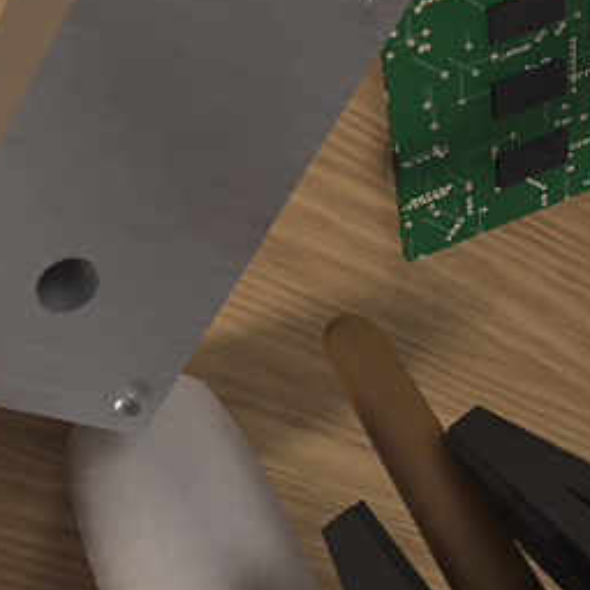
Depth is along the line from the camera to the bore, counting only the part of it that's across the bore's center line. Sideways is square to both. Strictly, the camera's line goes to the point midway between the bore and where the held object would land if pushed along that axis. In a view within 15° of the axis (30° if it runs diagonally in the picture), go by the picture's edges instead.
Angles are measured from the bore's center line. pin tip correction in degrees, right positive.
-8.0
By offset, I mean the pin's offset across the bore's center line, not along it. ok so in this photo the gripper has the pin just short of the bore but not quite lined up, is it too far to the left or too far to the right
too far to the right
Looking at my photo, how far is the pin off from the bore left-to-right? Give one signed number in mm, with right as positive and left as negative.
+28.1 mm
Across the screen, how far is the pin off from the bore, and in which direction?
28.1 mm to the right
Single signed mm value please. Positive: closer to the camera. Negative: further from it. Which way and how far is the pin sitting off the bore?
-26.3
